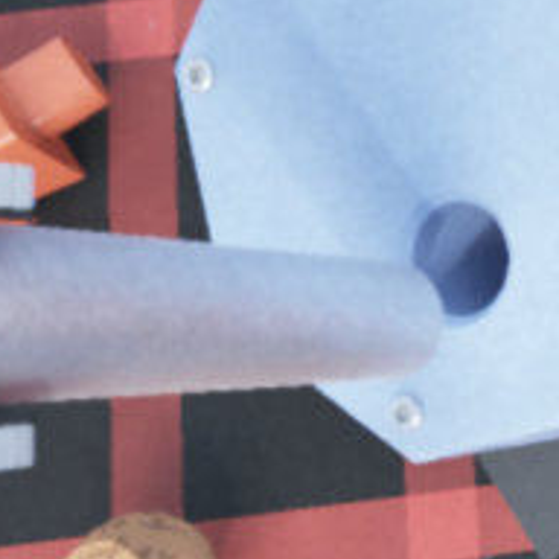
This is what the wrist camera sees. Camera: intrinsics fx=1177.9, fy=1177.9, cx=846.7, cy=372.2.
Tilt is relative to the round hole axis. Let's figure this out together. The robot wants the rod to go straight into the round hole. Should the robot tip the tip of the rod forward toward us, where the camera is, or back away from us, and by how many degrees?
Forward toward us, 4.8 degrees.

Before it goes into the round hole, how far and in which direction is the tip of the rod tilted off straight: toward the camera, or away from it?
4.8° away from the camera

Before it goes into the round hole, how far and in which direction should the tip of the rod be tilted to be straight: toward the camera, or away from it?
4.8° toward the camera

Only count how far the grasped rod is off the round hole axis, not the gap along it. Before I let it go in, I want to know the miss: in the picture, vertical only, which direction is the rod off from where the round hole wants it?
Down

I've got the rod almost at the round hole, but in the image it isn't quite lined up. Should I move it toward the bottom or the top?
top
